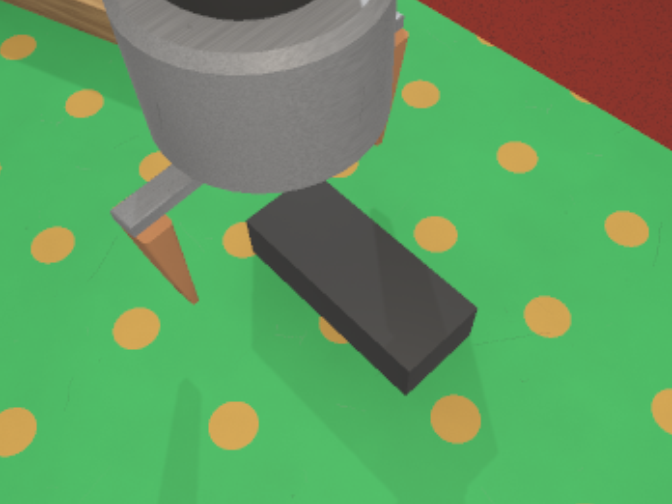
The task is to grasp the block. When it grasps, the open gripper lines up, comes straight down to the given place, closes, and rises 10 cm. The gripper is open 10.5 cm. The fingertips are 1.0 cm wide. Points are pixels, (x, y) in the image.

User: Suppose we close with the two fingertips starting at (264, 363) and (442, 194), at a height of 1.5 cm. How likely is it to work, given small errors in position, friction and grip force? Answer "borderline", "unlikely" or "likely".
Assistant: likely
